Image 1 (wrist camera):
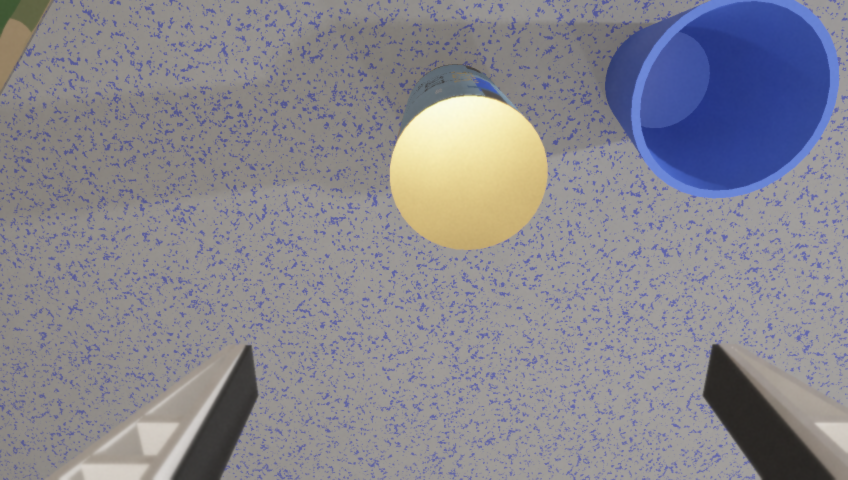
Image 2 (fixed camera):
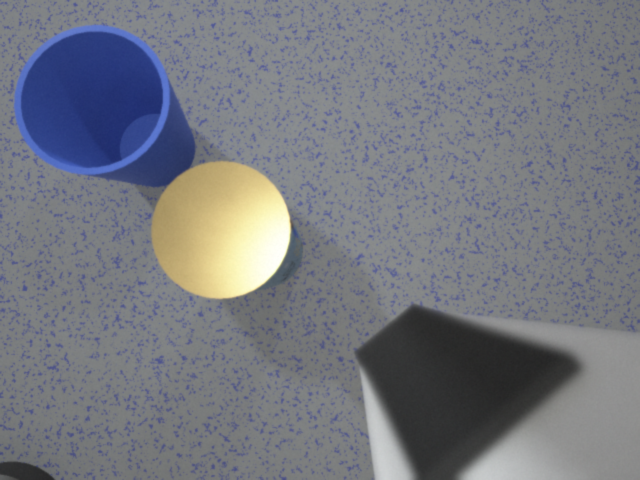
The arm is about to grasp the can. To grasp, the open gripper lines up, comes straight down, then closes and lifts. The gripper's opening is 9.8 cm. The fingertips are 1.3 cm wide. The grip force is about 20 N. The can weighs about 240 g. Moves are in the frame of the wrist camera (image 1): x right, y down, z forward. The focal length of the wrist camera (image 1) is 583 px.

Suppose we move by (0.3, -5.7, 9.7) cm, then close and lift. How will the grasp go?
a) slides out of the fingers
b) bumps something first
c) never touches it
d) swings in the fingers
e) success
e

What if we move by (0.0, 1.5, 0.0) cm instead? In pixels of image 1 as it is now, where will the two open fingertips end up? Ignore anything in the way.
(255, 438) and (707, 438)

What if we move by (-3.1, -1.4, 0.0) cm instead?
(116, 304) and (565, 303)

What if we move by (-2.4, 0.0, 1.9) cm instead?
(183, 353) and (574, 353)
